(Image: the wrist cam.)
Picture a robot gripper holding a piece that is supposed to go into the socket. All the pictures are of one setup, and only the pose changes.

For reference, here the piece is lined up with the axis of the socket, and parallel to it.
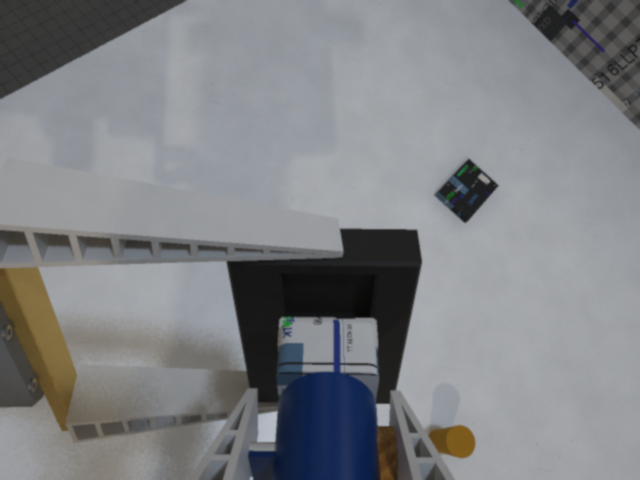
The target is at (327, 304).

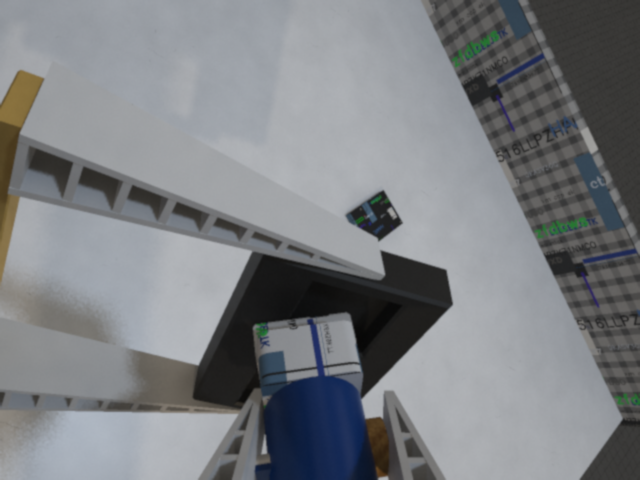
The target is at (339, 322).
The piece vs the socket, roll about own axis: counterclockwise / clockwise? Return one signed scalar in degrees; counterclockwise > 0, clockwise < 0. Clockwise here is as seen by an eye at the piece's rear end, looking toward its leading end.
22
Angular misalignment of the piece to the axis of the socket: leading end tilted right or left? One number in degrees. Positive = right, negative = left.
-10
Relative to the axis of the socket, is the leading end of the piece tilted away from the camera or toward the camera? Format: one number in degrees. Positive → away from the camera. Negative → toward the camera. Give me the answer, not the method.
-4
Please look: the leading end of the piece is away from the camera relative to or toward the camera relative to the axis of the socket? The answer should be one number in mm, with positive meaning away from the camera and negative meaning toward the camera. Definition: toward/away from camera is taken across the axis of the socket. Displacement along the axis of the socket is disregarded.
3
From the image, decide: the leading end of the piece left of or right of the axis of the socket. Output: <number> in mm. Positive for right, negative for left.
-12
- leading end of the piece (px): (302, 341)

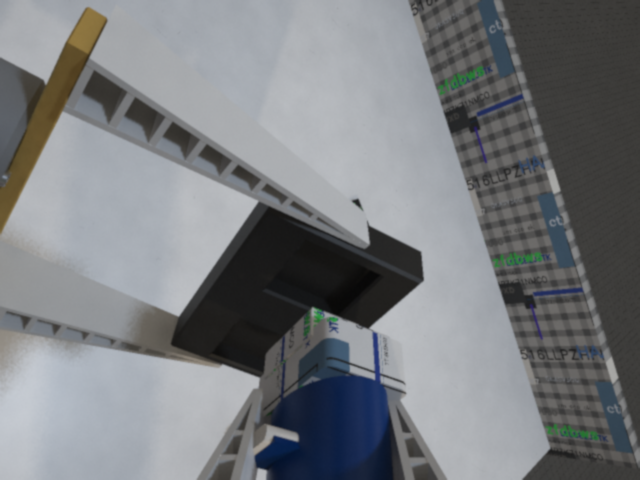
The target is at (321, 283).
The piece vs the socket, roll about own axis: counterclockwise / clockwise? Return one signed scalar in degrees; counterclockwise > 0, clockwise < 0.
-1
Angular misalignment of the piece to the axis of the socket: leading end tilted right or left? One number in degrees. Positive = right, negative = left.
-3
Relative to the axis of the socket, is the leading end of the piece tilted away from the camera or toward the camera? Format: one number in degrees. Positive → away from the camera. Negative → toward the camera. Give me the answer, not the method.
-2
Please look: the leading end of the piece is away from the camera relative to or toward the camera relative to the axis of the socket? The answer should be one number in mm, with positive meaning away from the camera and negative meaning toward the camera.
-2
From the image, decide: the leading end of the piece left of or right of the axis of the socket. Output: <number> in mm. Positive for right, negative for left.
4
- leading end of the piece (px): (327, 343)

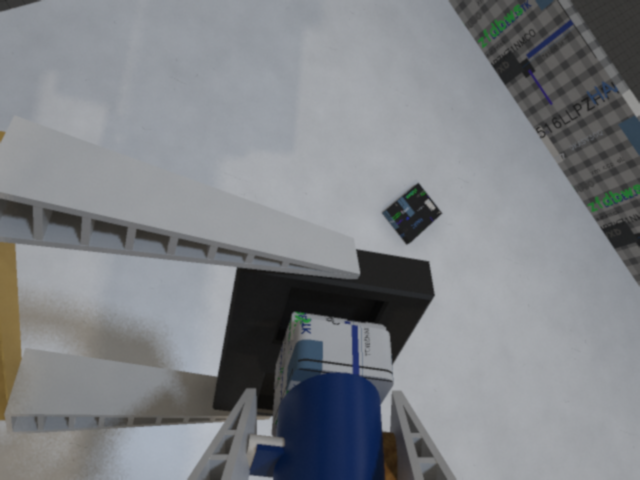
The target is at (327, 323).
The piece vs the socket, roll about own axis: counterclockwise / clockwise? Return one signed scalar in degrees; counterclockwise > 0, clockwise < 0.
0
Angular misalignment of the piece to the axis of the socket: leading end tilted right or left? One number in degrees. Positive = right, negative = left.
0
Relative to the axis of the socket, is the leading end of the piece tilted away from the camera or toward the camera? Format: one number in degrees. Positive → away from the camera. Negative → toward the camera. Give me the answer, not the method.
0
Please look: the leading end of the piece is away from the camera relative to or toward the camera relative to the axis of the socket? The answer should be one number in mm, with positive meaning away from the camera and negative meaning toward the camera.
0
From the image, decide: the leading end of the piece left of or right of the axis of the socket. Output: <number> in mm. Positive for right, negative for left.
0
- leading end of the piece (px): (328, 343)

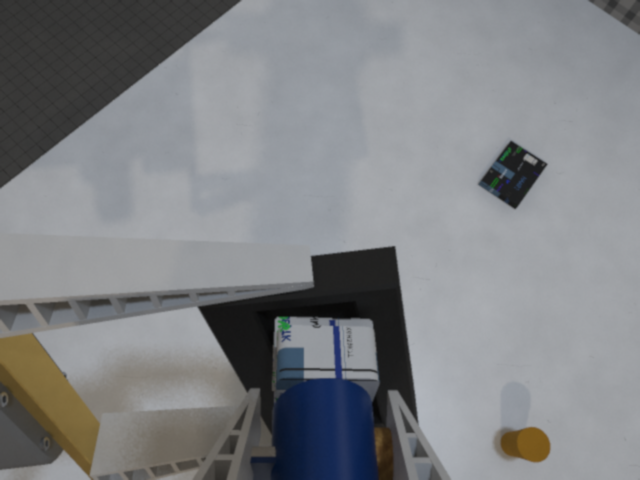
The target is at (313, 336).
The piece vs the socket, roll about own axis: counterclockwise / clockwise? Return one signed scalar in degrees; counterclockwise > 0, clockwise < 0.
-16
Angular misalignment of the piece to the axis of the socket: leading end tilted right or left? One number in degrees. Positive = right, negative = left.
-3
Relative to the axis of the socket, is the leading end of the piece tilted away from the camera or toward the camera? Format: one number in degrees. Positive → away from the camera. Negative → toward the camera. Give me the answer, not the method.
-4
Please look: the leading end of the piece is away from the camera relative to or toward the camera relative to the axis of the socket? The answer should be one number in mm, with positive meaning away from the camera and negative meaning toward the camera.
0
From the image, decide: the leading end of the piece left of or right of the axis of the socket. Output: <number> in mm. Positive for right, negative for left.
2
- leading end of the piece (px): (319, 340)

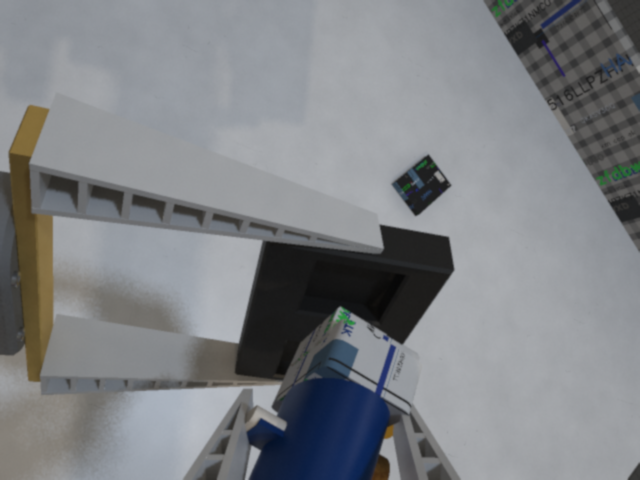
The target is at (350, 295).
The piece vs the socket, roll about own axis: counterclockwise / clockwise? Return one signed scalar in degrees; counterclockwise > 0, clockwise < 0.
-12
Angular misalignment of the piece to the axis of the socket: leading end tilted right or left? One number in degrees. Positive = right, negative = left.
19
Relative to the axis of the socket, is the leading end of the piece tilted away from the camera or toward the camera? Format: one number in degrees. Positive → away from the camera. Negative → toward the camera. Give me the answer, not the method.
3
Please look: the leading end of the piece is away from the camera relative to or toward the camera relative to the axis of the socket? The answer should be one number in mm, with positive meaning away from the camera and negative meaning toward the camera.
-1
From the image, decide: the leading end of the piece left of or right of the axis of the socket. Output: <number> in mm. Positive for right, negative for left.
3
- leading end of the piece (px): (358, 346)

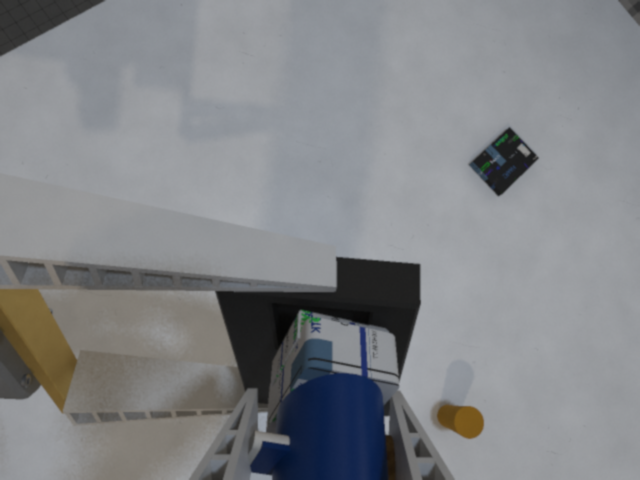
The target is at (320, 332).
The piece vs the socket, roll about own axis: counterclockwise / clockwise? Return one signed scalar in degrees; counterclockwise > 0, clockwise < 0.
-19
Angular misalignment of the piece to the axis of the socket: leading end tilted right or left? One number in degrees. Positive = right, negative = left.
-5
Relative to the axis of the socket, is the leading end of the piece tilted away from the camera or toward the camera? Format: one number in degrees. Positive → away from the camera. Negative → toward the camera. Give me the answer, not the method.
7
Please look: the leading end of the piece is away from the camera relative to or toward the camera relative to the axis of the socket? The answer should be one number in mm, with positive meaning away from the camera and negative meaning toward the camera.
0
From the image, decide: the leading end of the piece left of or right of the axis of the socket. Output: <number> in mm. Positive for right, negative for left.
3
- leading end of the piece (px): (328, 343)

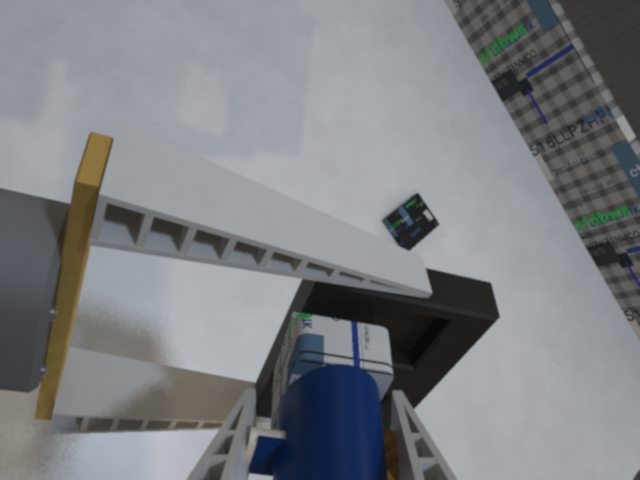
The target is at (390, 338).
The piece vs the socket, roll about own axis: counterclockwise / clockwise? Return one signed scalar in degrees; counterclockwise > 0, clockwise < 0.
3
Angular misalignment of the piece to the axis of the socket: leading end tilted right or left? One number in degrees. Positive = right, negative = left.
-1
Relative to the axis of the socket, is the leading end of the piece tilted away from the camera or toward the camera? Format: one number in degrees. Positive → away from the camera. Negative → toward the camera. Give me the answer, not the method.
6
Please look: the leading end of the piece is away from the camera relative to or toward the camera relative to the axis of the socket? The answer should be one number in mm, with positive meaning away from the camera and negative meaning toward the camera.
-6
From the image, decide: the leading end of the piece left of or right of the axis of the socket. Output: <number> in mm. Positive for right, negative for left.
-22
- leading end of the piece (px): (327, 346)
